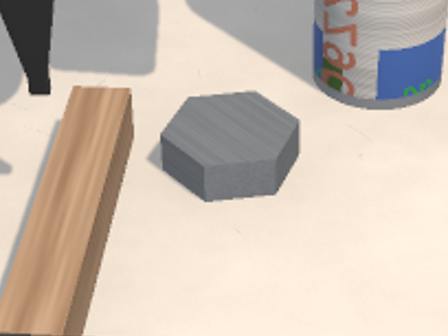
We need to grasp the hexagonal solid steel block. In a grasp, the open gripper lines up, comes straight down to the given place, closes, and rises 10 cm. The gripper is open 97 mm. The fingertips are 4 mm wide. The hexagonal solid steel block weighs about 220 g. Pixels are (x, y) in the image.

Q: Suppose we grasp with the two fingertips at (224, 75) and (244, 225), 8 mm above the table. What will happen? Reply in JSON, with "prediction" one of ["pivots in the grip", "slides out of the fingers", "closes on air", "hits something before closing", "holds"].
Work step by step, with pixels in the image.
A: Way in: clear.
The fingers overlap it by 8 mm from their tips.
Width at the pads: 45 mm
Once gripped, the pads press on it about 5° from head-on.
Weight: about 220 g
Center of mass: (230, 144), 1 mm horizontally from the middle of where it's gripped
The pads can hold that.
Answer: {"prediction": "holds"}
